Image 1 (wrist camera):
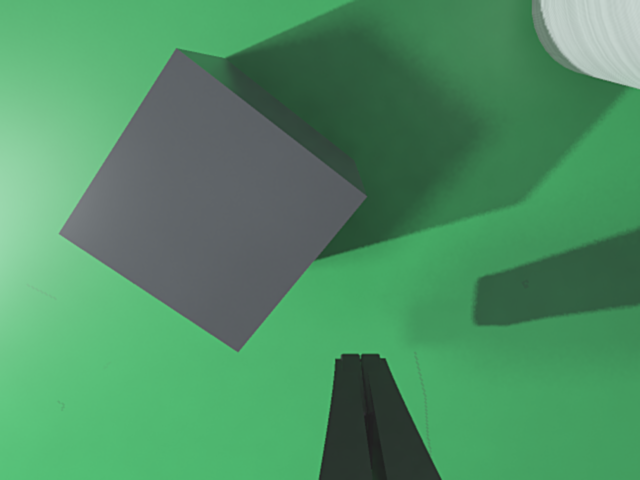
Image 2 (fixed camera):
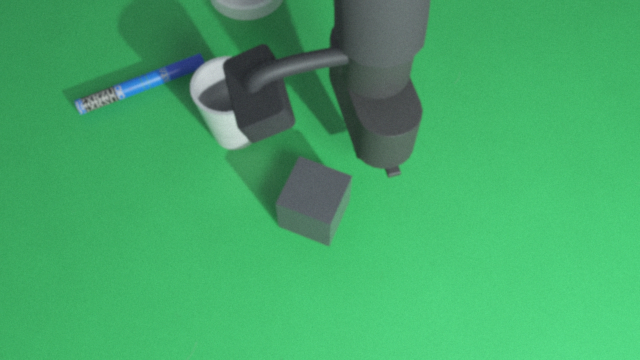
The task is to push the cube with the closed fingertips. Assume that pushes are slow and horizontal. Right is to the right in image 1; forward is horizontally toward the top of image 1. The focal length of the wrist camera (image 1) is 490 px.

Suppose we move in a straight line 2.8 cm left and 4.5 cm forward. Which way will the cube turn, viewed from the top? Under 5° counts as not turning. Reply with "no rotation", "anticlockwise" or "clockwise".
no rotation

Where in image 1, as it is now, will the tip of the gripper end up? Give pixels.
(266, 244)

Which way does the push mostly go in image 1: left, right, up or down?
up

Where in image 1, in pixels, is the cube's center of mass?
(230, 191)

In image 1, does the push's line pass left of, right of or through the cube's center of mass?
Through it

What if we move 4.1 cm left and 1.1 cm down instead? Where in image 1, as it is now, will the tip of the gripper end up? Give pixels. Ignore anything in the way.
(237, 358)

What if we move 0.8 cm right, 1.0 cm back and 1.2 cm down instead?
(379, 381)

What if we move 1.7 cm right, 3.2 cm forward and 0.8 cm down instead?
(413, 276)

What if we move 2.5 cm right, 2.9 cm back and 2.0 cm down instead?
(421, 413)
